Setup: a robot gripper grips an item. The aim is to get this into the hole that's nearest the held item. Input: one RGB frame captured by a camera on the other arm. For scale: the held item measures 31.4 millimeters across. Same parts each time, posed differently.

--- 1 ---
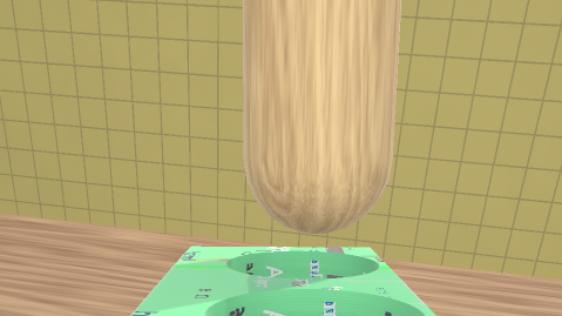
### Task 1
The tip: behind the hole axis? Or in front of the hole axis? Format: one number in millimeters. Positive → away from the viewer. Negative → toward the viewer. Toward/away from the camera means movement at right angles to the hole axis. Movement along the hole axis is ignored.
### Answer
0.9
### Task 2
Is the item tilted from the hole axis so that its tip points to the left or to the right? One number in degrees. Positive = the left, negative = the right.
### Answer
0

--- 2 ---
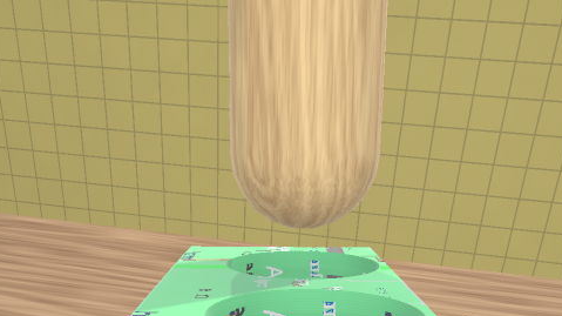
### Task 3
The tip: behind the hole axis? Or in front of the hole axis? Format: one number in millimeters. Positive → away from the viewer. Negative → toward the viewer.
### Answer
0.0
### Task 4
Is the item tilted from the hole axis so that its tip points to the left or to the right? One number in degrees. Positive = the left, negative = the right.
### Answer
0
